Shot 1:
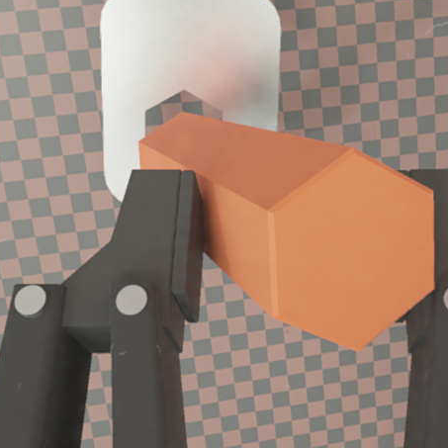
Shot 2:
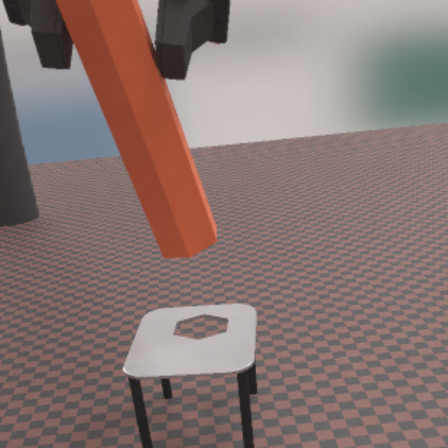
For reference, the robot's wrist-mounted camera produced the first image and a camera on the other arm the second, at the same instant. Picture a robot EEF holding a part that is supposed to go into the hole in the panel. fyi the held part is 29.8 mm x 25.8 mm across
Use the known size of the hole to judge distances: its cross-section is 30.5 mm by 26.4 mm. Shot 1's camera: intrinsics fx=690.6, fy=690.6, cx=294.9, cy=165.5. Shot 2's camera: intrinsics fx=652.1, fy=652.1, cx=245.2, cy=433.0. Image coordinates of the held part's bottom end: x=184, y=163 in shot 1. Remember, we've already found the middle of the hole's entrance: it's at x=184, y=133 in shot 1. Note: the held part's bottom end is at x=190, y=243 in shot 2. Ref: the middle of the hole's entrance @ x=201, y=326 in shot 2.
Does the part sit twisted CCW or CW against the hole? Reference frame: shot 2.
It sits twisted 3° CCW.

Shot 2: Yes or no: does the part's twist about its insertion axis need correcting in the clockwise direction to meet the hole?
Yes

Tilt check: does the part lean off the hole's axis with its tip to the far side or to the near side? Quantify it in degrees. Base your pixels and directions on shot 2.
far side, 6°

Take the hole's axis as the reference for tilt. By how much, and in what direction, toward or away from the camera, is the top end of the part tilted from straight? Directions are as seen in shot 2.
6° toward the camera

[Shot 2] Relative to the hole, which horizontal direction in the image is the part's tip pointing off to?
Right
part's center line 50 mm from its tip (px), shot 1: x=234, y=189
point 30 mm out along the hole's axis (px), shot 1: x=184, y=153
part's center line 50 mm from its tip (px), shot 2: x=149, y=134
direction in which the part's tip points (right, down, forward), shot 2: [0.29, 0.72, 0.63]
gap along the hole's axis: 41 mm
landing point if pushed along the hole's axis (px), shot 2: x=201, y=326
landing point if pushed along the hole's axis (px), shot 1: x=184, y=133

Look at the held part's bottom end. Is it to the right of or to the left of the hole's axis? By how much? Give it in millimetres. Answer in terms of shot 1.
0 mm
